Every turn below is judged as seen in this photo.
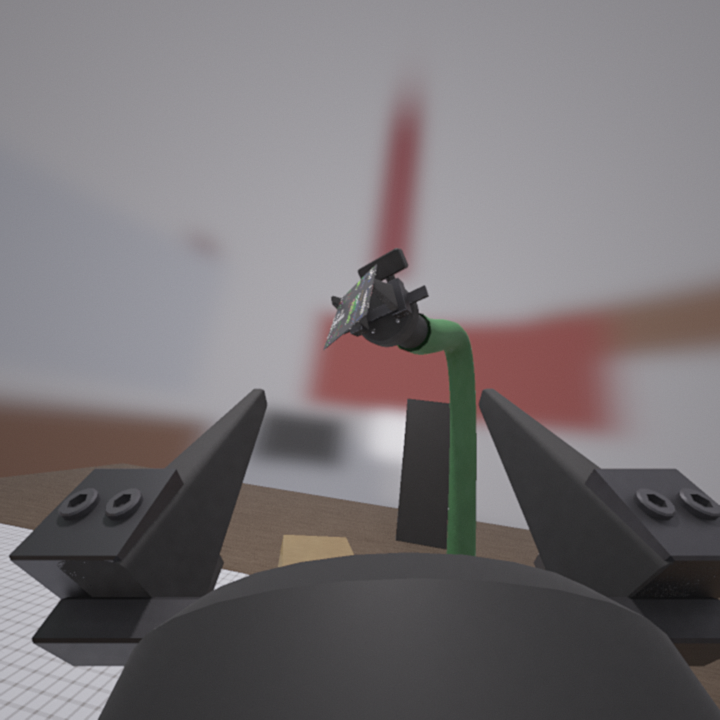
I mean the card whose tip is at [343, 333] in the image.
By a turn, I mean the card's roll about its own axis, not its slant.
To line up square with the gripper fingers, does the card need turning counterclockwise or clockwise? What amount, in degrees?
14° clockwise

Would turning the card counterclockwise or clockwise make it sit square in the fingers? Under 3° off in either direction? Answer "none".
clockwise
